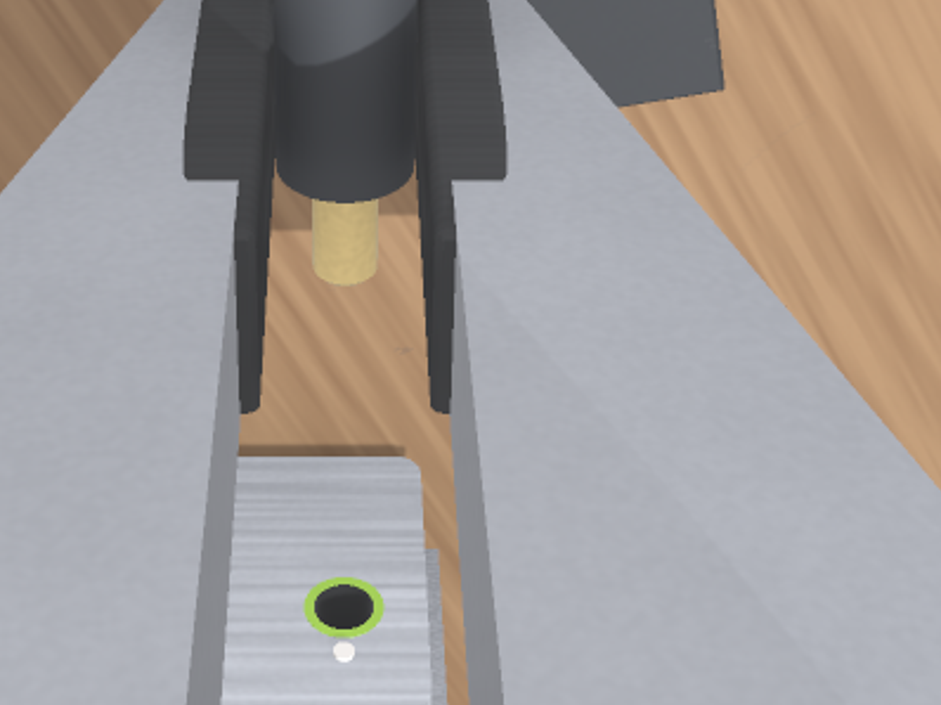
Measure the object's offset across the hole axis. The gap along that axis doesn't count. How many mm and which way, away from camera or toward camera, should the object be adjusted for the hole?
2.5 mm away from the camera.
